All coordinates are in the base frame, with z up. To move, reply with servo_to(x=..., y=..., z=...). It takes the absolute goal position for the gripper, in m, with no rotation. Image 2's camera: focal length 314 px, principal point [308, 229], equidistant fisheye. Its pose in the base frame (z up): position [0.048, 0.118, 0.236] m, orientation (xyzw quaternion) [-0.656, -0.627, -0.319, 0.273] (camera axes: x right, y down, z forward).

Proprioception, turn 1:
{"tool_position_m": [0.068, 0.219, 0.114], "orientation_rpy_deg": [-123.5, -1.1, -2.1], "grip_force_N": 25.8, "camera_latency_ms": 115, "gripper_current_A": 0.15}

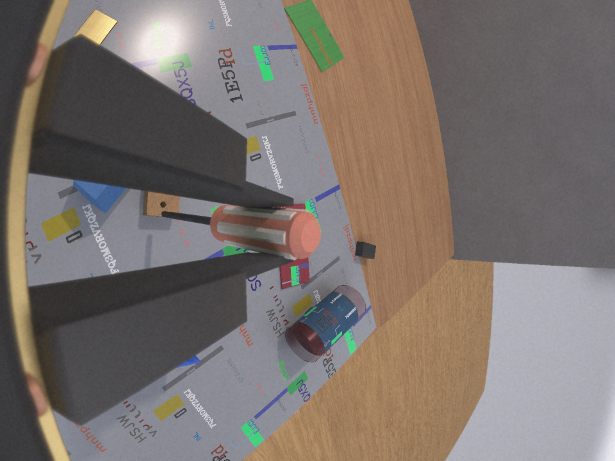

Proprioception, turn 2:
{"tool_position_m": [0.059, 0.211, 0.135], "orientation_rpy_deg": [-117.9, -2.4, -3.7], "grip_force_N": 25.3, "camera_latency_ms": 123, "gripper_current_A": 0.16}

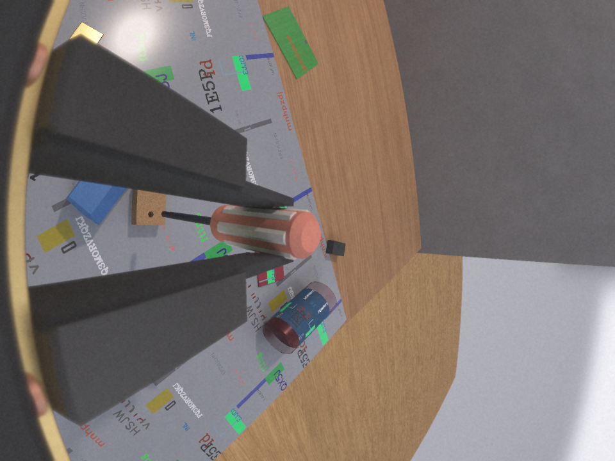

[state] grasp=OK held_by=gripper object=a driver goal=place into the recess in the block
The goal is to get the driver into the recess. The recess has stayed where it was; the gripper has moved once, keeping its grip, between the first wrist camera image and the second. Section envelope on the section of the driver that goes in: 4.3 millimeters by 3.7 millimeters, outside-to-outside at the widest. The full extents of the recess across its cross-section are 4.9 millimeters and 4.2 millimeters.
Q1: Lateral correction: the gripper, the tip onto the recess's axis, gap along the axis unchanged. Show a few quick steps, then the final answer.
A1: Now at [0.059, 0.211, 0.135]
Move by [0.000, 0.001, 0.000]
x: 0.059 + 0.000 = 0.059
y: 0.211 + 0.001 = 0.212
z: 0.135 + 0.000 = 0.135
Final answer: servo_to(x=0.059, y=0.212, z=0.135)

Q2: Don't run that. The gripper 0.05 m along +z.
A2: servo_to(x=0.059, y=0.211, z=0.185)
